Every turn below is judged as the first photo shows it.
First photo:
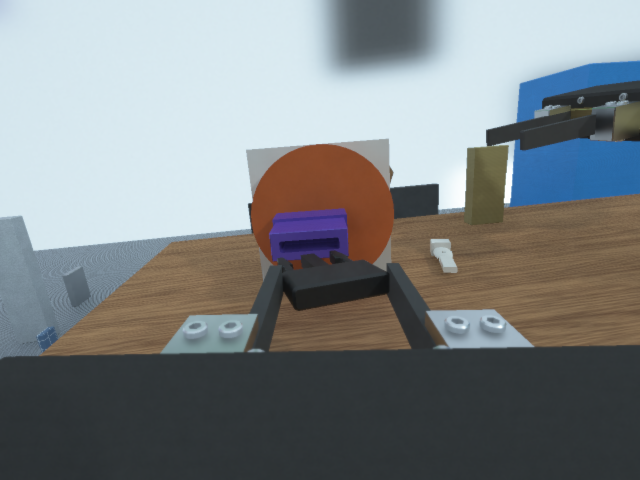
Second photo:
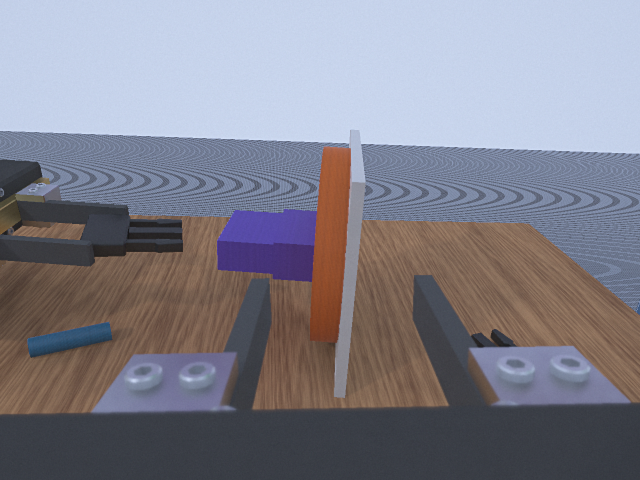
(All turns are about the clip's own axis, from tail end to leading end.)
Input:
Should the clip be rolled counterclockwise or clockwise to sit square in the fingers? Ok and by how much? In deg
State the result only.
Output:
clockwise, 3°
